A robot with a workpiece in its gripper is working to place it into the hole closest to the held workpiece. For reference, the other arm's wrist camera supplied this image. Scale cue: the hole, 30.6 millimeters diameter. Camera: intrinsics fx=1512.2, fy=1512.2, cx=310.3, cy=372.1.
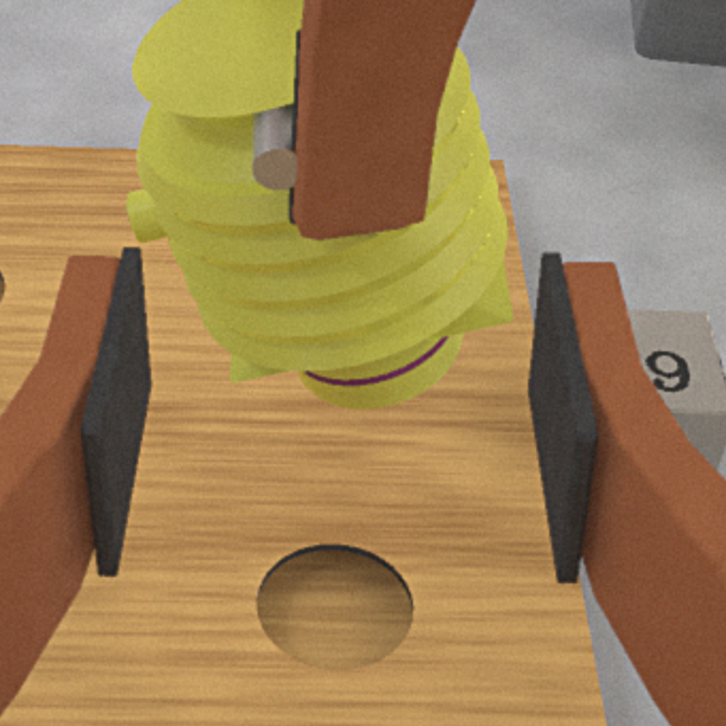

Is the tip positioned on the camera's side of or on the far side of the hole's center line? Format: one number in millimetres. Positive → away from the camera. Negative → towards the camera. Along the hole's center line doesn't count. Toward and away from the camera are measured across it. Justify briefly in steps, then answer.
Tip at [380, 350], hole at [335, 604]
Gap along the axis ≈ 68.9 mm
Pushed straight in, it lands at [352, 612]
Its miss has a component of 6.1 px towards the camera
Scale that way ≈ 4.13 px/mm
Offset = 6.1 / 4.13 = 1.5 mm
So: -1.5

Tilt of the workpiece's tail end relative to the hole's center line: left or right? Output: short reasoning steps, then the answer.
Tip at [380, 350]
50 mm back along its center line: [294, 96]
If it were straight, that would be at [409, 86]
The difference has a component of 113.9 px left
At about 7.16 px/mm, that's 113.9 / 7.16 = 15.9 mm
Its tail end leans asin(15.9 / 50) = 19° that way, so its tip points right
So: left

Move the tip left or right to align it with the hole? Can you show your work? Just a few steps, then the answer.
Tip at [380, 350], hole at [335, 604]
Gap along the axis ≈ 68.9 mm
Pushed straight in, it lands at [352, 612]
Its miss has a component of 18.4 px right
Scale that way ≈ 5.17 px/mm
Offset = 18.4 / 5.17 = 3.6 mm
So: left
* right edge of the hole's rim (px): [413, 612]
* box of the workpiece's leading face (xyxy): [303, 295, 460, 409]
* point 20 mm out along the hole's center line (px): [341, 537]
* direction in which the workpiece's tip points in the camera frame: [0.27, 0.70, 0.65]
